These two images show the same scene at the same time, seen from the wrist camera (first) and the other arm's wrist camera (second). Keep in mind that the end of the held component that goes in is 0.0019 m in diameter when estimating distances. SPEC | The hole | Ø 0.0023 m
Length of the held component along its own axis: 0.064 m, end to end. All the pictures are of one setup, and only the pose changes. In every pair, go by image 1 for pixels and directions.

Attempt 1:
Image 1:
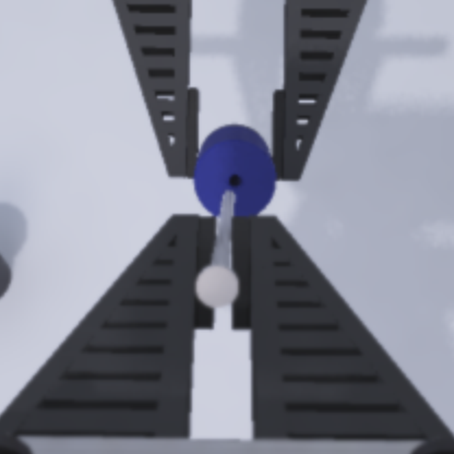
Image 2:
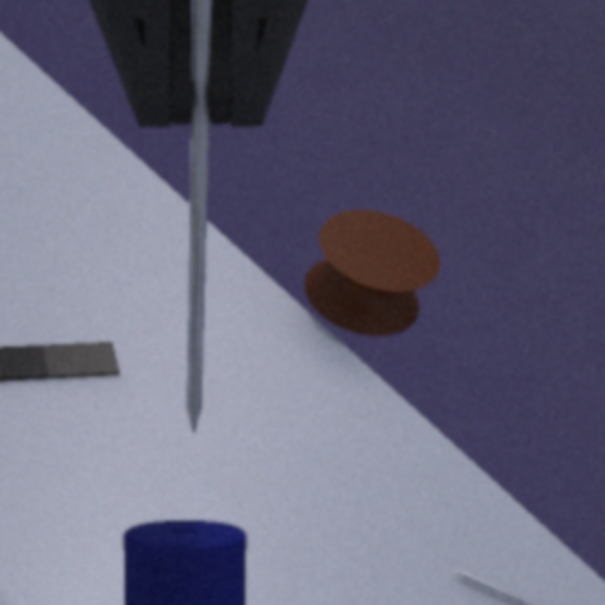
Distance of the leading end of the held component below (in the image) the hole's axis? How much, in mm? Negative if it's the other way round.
0
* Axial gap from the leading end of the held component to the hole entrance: 12 mm

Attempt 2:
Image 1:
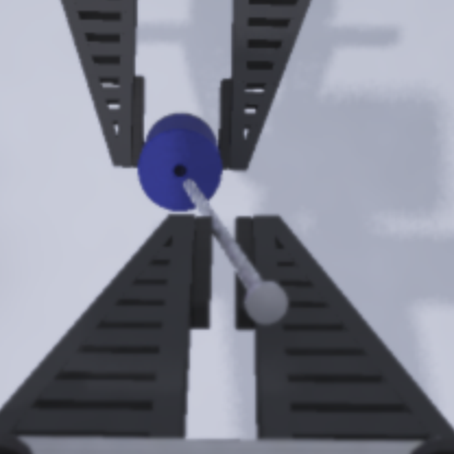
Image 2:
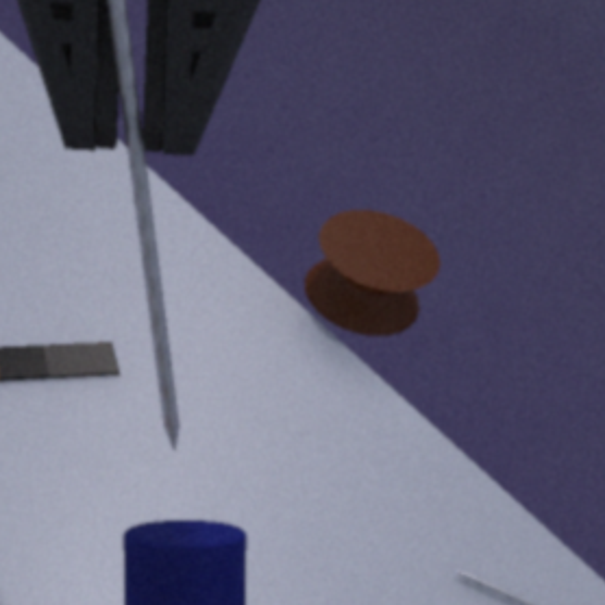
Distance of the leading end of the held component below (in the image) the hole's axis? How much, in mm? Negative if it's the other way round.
0
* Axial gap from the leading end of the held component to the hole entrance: 10 mm

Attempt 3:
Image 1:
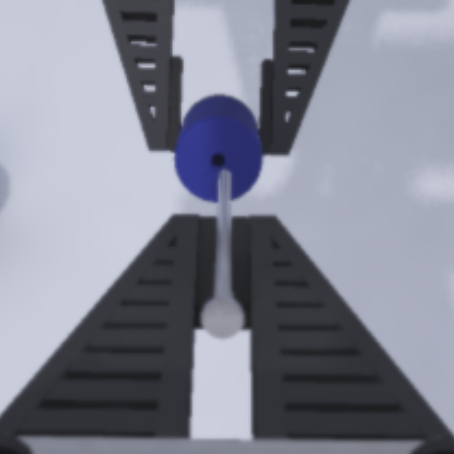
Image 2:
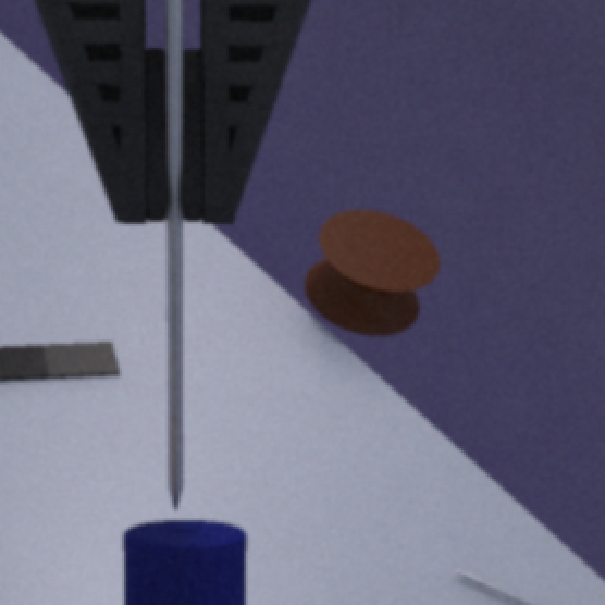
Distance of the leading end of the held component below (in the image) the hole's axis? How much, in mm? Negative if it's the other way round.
1
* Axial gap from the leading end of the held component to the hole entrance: 2 mm

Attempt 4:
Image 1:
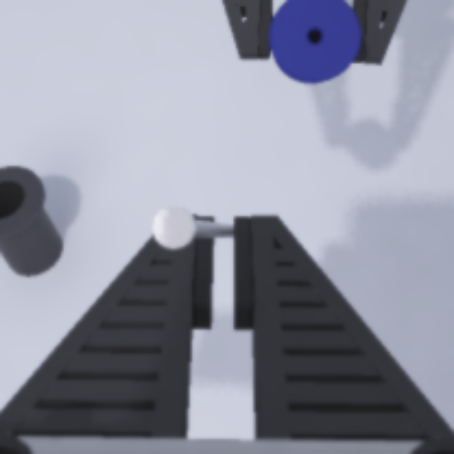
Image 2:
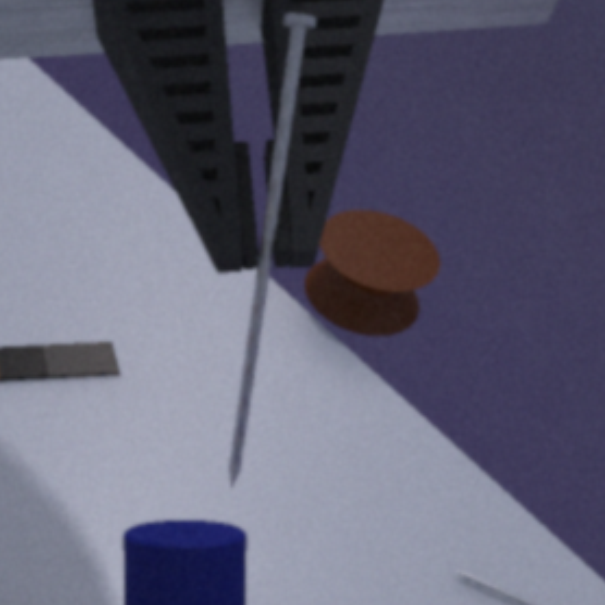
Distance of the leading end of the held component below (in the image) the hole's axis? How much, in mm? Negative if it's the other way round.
33
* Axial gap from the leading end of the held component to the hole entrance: 0 mm

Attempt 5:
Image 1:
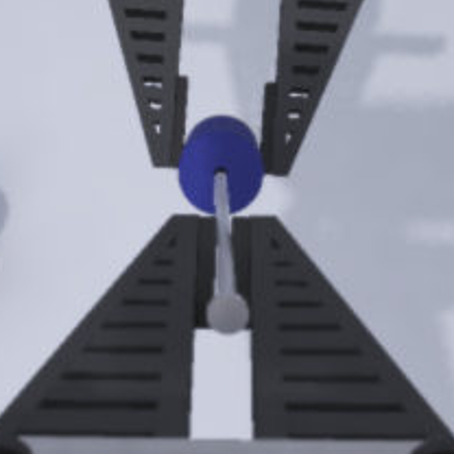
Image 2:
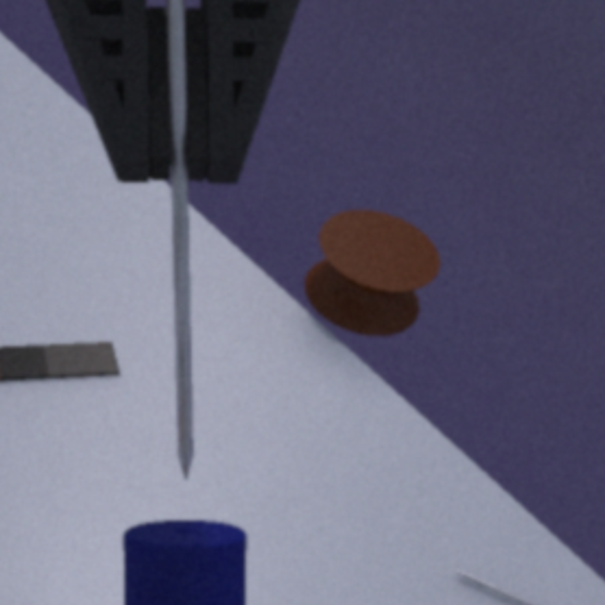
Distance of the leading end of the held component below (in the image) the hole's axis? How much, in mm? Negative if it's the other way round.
-1
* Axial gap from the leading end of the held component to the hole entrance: 7 mm
